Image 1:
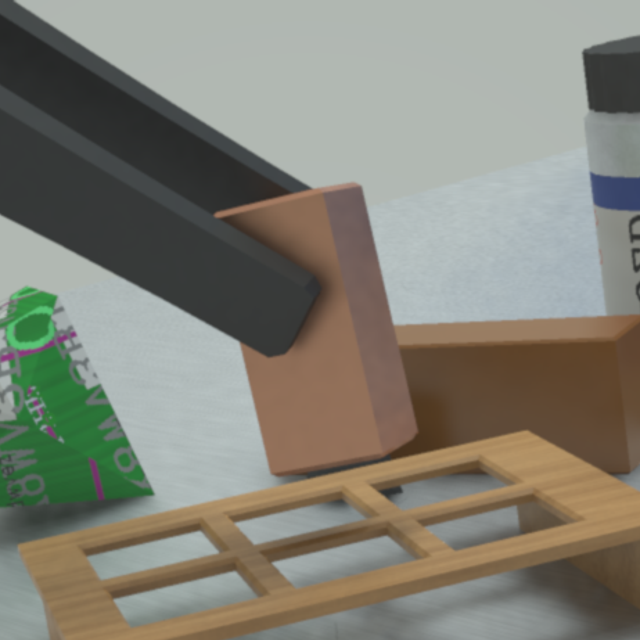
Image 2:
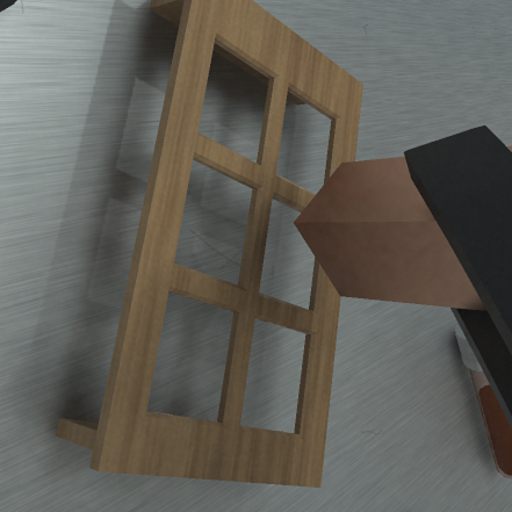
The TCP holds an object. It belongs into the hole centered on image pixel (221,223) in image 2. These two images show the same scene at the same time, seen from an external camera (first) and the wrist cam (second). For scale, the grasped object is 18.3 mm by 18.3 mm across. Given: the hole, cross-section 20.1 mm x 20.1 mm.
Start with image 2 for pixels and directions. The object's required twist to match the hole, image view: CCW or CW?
CCW
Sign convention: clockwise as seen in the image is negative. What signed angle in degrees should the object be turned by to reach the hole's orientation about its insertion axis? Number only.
34.4
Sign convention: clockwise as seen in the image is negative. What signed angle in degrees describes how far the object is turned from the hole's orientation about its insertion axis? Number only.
-34.4
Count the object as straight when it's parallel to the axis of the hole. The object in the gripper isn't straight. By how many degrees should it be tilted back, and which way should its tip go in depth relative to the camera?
9.8°, tip toward the camera
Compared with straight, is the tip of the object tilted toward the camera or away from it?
The tip is tilted 9.8° away from the camera.
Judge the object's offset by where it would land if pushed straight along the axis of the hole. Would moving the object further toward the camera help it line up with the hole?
Yes
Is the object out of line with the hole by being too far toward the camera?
No
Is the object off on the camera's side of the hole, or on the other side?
the other side
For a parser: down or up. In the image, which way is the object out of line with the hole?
down
